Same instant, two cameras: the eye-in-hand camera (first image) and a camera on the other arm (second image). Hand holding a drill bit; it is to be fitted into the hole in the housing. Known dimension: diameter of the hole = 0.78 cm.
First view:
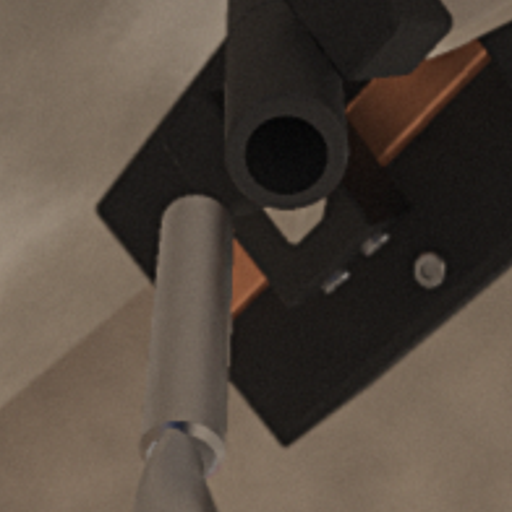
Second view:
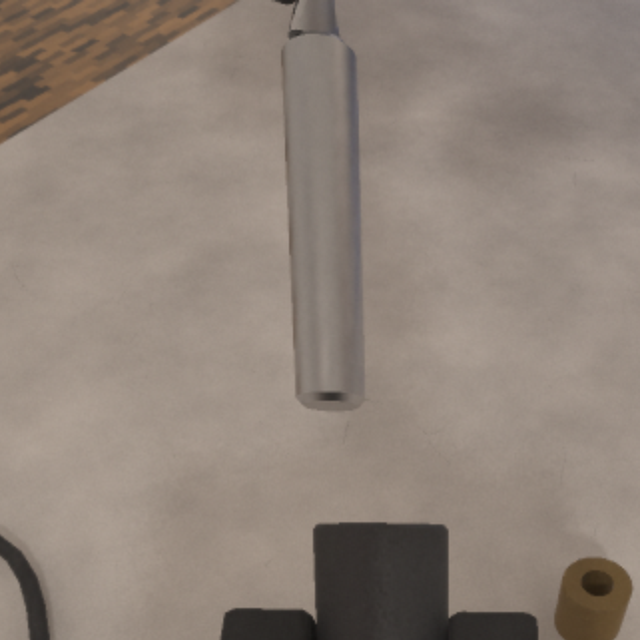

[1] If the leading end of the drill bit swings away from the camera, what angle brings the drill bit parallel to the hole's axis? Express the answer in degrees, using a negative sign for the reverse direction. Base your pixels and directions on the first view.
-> 0
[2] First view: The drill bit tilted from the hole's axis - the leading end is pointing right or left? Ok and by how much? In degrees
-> Right, 1°
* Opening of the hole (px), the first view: [286, 156]
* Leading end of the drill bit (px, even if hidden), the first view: [198, 224]
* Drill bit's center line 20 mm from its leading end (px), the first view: [187, 381]
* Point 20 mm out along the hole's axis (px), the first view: [291, 294]
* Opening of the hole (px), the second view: [381, 524]
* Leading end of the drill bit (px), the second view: [331, 406]
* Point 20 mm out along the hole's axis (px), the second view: [376, 270]
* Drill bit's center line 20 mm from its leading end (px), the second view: [323, 160]
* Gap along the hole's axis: 10.6 mm
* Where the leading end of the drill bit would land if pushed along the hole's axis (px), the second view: [334, 526]
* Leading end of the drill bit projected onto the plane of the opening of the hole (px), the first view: [201, 155]
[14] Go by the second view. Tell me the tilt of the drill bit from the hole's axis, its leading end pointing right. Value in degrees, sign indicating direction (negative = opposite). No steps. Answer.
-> 0
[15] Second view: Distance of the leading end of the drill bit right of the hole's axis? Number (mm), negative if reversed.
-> -4.2
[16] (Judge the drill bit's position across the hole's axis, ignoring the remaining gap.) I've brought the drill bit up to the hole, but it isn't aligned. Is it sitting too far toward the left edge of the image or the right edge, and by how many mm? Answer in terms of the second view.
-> The left edge, 4.2 mm
